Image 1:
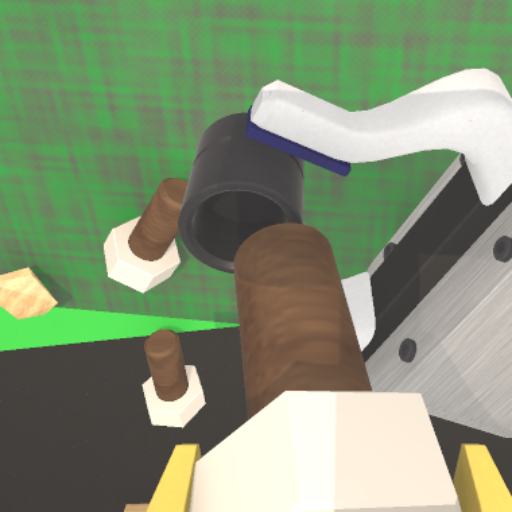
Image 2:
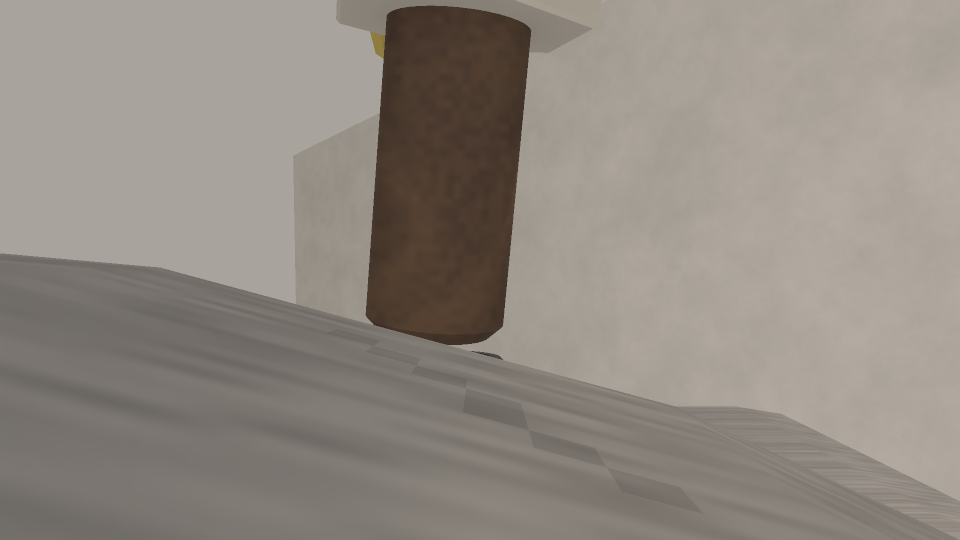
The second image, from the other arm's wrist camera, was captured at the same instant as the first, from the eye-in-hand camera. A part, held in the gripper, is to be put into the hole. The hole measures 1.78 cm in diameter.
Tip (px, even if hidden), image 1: (282, 254)
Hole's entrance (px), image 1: (240, 231)
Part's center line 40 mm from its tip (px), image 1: (324, 479)
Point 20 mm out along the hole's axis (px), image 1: (228, 320)
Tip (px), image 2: (433, 331)
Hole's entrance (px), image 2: (421, 357)
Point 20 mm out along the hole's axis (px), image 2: (421, 213)
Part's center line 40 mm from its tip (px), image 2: (460, 6)
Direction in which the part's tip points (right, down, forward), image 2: [-0.09, 0.99, 0.12]
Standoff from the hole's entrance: 4.2 mm
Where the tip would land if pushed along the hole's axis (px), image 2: (433, 363)
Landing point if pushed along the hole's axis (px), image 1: (283, 238)

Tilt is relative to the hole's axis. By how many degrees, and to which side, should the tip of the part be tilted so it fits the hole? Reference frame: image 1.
9.7° to the right

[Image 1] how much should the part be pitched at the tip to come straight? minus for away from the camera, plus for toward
+2.0°

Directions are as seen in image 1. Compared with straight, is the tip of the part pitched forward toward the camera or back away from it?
The tip is pitched back away from the camera.

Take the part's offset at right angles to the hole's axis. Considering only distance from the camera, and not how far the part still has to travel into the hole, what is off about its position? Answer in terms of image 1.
It is too far from the camera

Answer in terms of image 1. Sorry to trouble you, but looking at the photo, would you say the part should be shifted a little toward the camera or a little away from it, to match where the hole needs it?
toward

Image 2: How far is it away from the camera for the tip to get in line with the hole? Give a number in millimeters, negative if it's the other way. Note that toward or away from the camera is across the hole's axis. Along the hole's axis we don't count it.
7.7
